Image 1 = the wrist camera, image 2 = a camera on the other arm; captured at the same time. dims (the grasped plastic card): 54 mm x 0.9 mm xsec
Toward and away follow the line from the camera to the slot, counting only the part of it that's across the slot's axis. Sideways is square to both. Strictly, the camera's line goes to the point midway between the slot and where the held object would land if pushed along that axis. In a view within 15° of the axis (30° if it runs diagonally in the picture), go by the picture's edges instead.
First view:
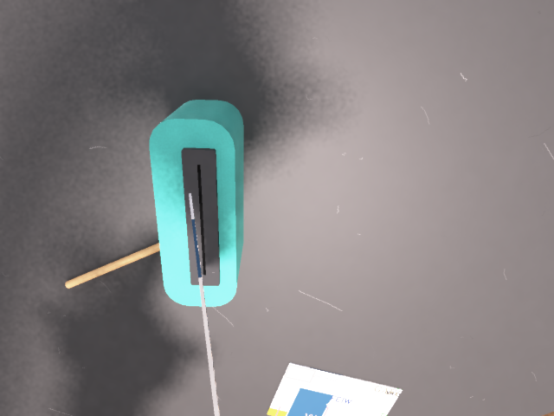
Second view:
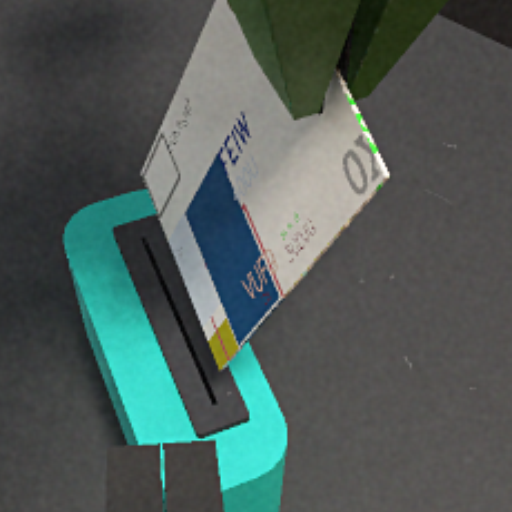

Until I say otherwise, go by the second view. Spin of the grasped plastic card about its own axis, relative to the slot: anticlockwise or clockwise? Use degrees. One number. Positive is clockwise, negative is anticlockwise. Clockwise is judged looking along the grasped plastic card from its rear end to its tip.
-2

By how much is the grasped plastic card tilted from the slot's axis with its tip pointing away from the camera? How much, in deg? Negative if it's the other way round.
9

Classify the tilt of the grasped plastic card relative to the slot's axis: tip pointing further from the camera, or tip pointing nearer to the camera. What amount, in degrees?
Further, 9°

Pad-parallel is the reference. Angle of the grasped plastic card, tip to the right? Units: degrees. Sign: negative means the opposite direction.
-14

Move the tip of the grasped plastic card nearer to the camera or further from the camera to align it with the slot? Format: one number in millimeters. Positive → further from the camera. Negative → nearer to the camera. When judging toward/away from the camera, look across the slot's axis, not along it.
-0.2

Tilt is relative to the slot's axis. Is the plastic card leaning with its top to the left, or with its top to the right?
Top to the right

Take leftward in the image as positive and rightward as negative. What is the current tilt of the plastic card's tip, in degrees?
17°
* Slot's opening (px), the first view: [201, 223]
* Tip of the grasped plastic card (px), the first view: [197, 248]
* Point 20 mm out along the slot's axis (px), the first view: [193, 246]
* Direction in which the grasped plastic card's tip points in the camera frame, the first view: [-0.24, -0.60, 0.76]
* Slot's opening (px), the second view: [177, 316]
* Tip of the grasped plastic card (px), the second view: [180, 268]
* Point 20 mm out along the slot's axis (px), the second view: [172, 272]
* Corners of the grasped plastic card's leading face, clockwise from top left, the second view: [142, 178], [145, 177], [220, 364], [217, 365]
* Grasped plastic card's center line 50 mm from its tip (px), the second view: [248, 155]
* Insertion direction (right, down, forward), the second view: [-0.02, 0.53, 0.85]
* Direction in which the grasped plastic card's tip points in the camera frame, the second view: [-0.33, 0.40, 0.85]
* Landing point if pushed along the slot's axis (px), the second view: [184, 315]
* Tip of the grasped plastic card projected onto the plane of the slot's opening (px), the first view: [206, 224]
